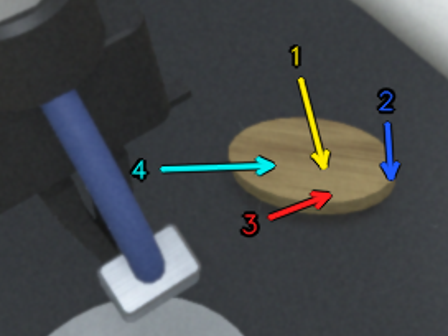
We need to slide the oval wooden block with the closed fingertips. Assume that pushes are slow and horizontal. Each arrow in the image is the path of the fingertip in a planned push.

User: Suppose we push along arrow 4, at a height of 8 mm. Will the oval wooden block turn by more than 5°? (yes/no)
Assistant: no

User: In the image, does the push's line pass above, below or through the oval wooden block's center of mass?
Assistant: Through it

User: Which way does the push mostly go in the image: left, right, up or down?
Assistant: right

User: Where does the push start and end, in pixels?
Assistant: From (162, 169) to (271, 165)
